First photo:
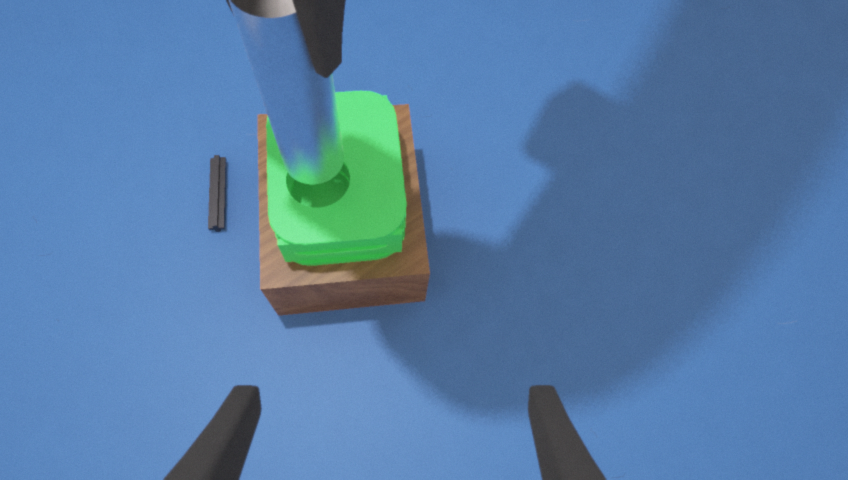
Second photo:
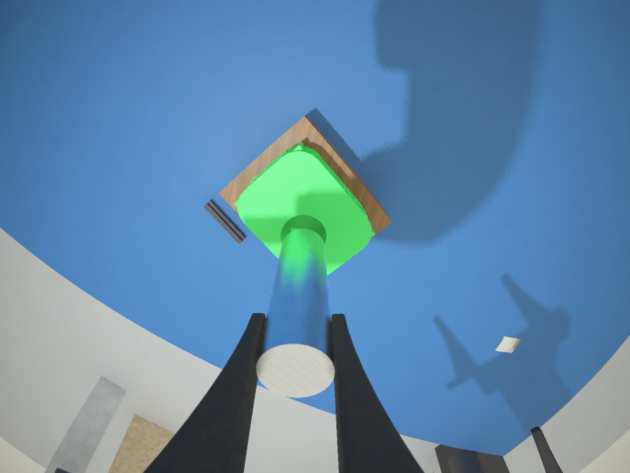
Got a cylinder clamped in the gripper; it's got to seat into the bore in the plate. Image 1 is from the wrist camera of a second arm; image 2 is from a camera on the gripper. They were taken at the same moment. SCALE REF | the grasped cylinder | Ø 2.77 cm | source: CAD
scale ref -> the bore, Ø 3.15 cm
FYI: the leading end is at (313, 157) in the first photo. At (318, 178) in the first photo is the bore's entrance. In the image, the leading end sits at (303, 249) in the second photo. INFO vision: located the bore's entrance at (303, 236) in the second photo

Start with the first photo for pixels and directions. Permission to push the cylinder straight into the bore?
Yes. It's lined up and straight, so push it straight in.
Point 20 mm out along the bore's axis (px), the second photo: (302, 248)
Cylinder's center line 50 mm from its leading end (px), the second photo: (300, 291)
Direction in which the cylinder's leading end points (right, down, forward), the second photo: [0.00, -0.38, 0.93]
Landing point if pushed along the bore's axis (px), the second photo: (304, 236)
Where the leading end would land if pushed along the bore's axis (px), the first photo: (319, 178)
